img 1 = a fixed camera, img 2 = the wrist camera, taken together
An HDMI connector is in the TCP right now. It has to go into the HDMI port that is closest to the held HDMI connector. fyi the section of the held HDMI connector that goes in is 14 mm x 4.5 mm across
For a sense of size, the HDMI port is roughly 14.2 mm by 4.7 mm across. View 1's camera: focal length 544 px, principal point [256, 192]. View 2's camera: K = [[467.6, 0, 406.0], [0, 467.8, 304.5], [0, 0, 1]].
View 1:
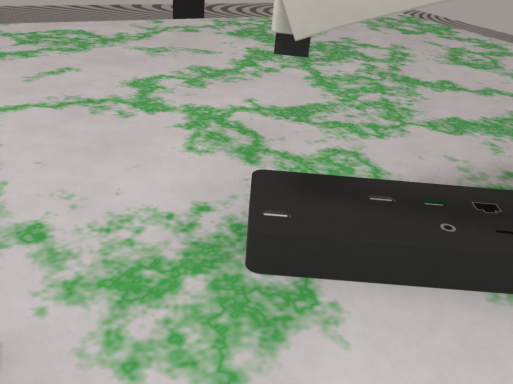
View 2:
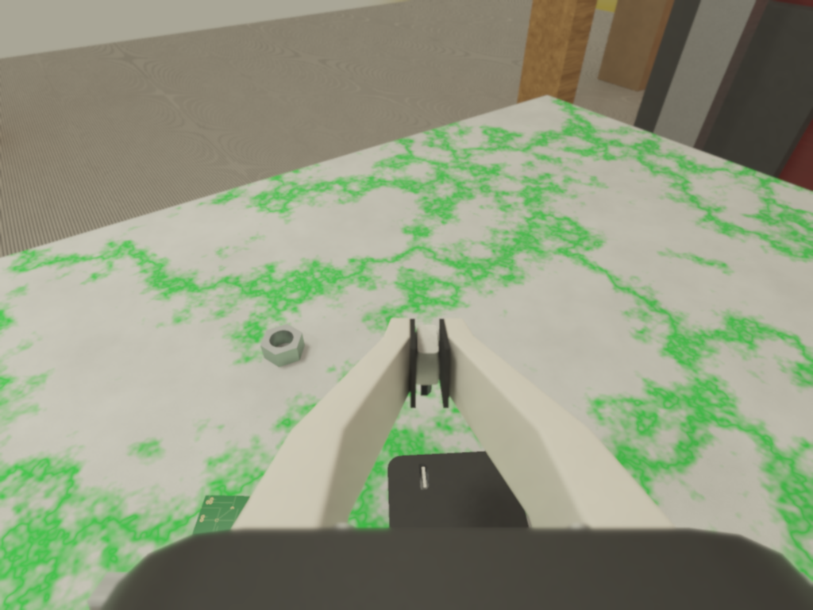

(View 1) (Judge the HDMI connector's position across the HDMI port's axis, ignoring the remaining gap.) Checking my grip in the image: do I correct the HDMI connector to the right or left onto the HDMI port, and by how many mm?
Right, 1.2 mm
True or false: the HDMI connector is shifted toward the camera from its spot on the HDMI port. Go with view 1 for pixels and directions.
True
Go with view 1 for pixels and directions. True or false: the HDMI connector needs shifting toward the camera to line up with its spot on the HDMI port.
False
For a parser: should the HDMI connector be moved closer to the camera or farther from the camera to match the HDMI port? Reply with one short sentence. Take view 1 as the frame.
It should be moved farther from the camera.
